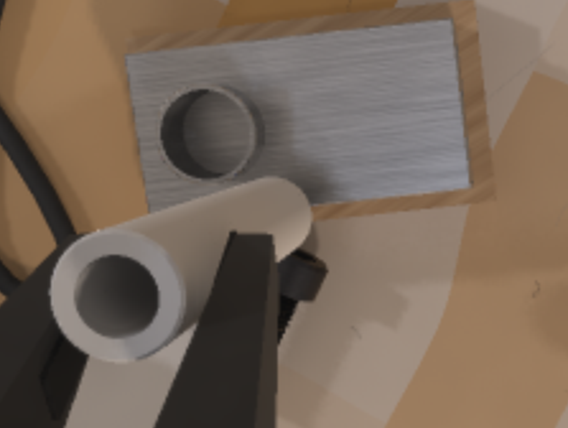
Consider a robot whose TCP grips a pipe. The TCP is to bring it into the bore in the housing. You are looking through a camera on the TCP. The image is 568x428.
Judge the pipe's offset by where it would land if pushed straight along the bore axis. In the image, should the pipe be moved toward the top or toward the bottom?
Top
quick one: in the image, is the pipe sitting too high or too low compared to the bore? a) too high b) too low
b
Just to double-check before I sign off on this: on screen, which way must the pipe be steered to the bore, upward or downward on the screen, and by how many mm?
Upward, 19.4 mm
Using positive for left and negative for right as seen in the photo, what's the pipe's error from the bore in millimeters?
-16.1 mm
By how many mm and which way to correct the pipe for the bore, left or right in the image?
16.1 mm left
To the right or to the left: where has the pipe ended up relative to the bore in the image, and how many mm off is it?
To the right, 16.1 mm
